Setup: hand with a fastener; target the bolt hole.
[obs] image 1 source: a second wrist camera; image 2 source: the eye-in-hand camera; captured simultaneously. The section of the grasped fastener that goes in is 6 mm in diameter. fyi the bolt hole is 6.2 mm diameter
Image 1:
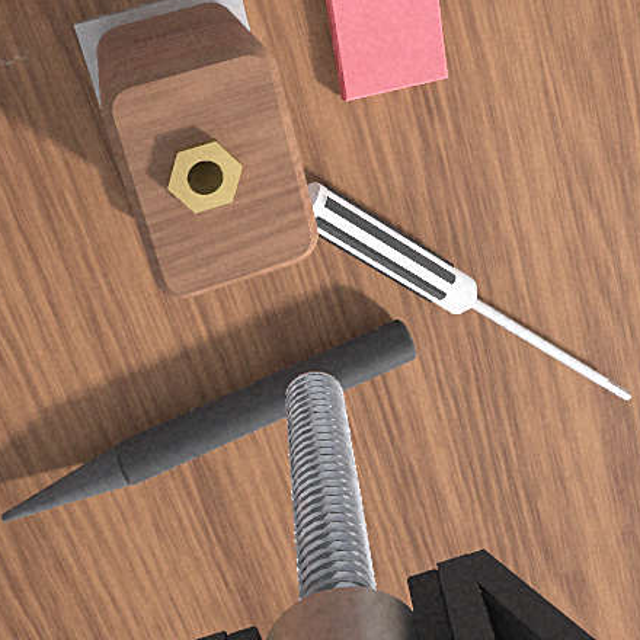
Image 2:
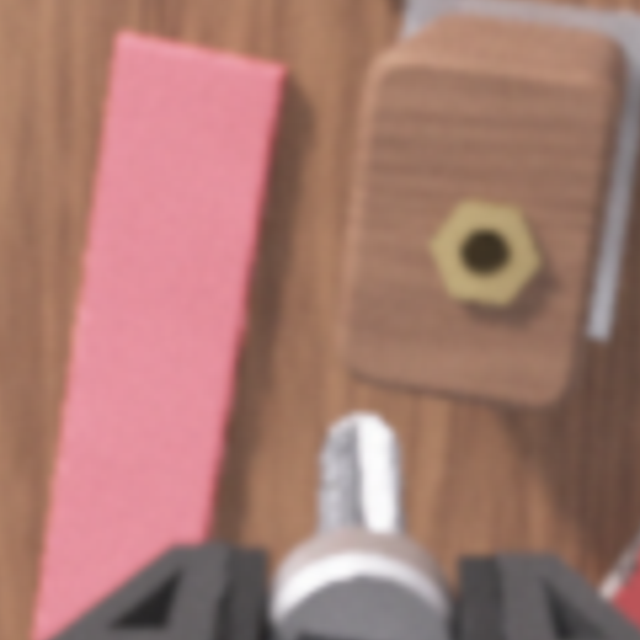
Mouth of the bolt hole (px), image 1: (205, 177)
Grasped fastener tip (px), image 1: (313, 394)
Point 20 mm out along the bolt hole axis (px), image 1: (222, 221)
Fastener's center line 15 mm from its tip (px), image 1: (327, 505)
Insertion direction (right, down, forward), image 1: [-0.24, -0.27, 0.93]
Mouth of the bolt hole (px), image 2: (485, 253)
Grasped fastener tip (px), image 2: (361, 452)
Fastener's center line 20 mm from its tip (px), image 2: (361, 556)
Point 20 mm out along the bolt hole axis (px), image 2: (465, 296)
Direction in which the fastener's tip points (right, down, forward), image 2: [-0.01, -0.21, 0.98]
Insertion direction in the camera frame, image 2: [0.17, -0.21, 0.96]
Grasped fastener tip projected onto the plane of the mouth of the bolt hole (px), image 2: (465, 251)
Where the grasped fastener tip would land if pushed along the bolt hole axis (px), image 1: (218, 173)
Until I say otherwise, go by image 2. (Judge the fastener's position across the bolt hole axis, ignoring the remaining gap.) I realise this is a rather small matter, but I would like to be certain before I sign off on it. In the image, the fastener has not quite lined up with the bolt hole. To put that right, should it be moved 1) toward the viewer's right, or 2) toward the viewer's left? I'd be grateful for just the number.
1
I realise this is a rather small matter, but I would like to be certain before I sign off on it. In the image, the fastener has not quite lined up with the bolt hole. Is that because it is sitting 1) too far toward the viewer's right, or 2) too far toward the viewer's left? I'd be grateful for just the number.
2
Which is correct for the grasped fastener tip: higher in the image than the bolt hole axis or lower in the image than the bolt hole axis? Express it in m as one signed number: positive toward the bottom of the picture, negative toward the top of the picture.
0.000
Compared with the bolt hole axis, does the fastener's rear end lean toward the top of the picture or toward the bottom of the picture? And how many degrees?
1 deg up
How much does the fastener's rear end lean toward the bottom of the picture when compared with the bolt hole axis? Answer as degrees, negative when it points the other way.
-1
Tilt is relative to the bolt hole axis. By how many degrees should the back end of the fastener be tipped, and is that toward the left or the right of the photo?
10°, toward the left.
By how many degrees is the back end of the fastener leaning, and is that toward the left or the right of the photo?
10°, toward the right.
